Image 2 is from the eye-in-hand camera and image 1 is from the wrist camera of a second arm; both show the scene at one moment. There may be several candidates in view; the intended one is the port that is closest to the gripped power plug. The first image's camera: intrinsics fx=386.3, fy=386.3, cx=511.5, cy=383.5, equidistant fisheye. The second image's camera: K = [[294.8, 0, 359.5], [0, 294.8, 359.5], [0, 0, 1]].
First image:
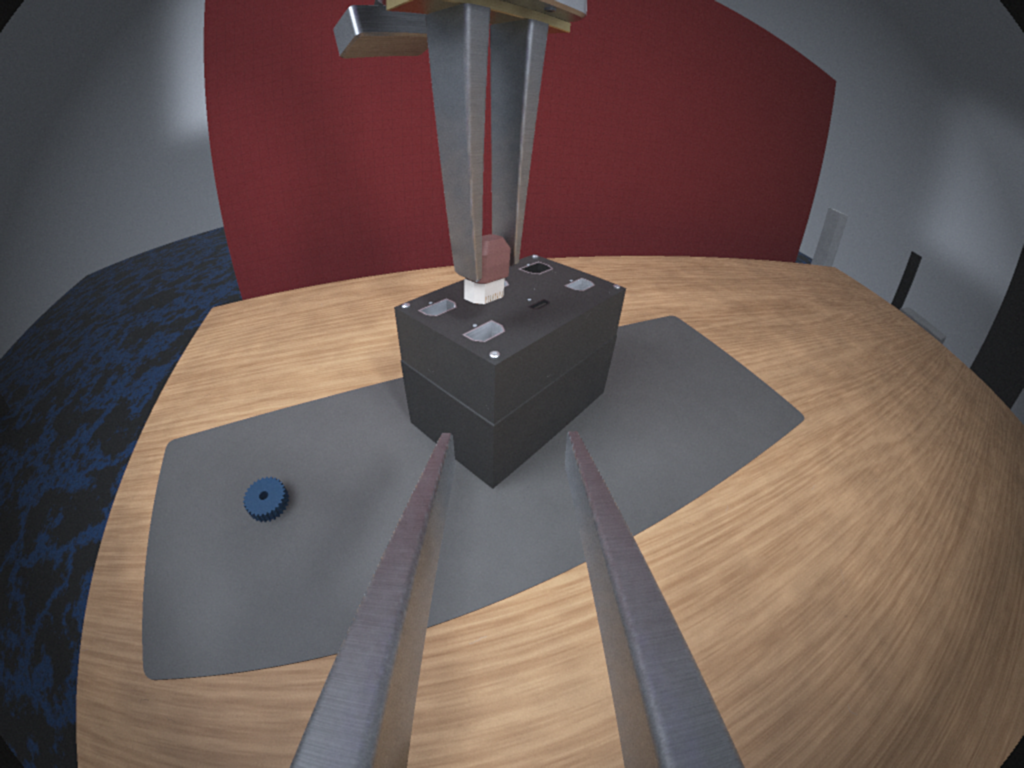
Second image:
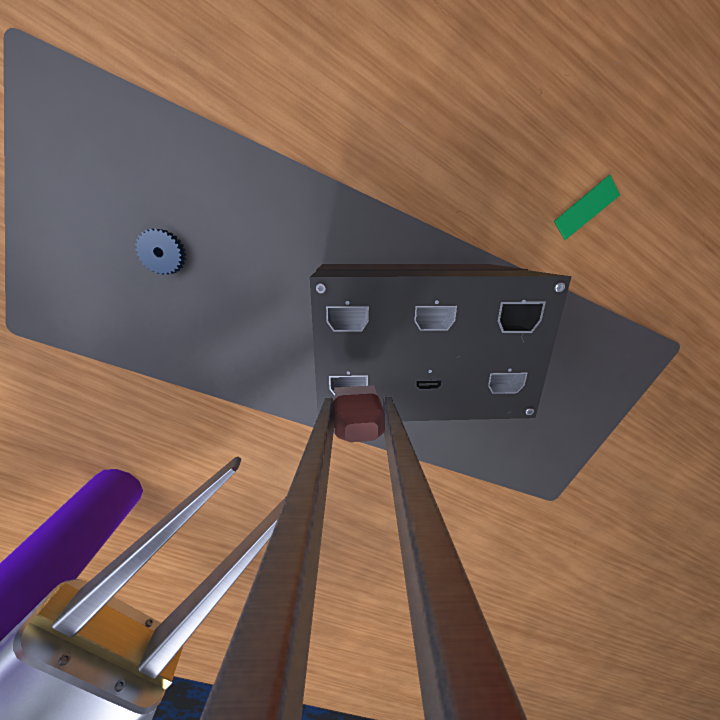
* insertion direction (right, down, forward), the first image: [-0.05, 0.78, 0.63]
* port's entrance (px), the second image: (348, 386)
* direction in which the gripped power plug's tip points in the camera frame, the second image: [-0.11, -0.35, 0.93]
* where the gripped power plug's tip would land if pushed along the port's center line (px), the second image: (353, 380)

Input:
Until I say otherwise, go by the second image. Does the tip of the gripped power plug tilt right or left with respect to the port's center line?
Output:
left

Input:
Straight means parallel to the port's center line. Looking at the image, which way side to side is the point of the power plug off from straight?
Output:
Left
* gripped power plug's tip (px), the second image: (354, 396)
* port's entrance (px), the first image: (486, 331)

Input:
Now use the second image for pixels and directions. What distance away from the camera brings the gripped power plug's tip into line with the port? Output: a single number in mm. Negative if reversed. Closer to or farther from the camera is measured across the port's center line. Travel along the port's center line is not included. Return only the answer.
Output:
3.3

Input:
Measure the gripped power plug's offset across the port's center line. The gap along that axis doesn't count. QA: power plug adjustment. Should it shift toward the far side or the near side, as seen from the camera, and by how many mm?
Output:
Far side, 3.3 mm
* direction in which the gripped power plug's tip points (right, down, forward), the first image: [-0.08, 0.81, 0.58]
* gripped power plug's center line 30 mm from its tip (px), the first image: (488, 242)
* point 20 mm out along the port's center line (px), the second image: (349, 403)
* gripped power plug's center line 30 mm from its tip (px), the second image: (360, 429)

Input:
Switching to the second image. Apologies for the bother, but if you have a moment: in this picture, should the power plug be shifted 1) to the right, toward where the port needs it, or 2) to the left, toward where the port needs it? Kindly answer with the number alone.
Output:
2

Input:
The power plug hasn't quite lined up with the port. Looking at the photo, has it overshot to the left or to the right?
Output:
It has overshot to the right.
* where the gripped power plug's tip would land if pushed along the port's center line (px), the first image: (485, 327)
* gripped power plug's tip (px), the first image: (485, 297)

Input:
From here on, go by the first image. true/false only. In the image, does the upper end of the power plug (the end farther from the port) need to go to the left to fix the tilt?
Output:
true

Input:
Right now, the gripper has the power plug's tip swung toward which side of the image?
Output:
Left

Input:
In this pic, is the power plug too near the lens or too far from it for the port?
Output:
Too far

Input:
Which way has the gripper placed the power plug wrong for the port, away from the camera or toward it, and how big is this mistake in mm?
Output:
Away from the camera, 4.5 mm.
